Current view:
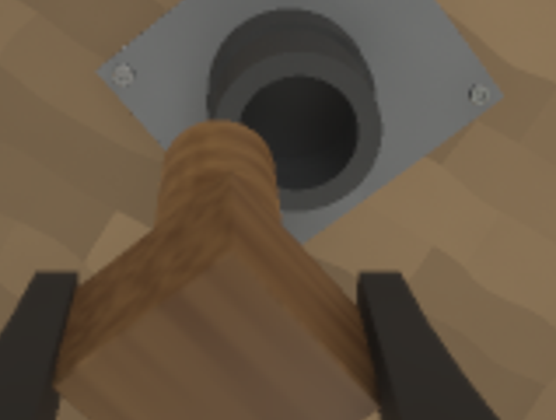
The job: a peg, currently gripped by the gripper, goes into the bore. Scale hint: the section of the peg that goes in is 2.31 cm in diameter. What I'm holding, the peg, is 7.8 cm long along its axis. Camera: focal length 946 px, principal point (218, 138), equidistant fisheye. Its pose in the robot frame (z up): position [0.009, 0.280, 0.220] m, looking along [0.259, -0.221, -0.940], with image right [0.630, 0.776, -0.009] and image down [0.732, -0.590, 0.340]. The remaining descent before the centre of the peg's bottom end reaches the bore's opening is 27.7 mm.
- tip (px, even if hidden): (218, 170)
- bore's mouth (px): (298, 134)
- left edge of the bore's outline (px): (238, 139)
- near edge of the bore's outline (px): (293, 76)
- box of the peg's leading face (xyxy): [167, 123, 268, 216]
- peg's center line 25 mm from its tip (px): (218, 225)
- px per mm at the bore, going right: 4.2
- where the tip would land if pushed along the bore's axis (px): (219, 126)

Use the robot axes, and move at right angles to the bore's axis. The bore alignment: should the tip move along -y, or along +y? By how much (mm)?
13 mm +y

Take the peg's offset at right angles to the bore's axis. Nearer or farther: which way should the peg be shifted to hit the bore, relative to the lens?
Farther

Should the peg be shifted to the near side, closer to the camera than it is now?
No

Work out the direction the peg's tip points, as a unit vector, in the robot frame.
[-0.02, 0.01, -1.00]

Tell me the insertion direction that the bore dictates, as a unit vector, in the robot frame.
[0.00, 0.00, -1.00]

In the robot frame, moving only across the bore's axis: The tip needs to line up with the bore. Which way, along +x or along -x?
+x

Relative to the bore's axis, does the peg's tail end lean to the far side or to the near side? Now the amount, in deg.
1.4 degrees to the far side

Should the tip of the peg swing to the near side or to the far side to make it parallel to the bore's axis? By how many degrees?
1.4 degrees to the far side
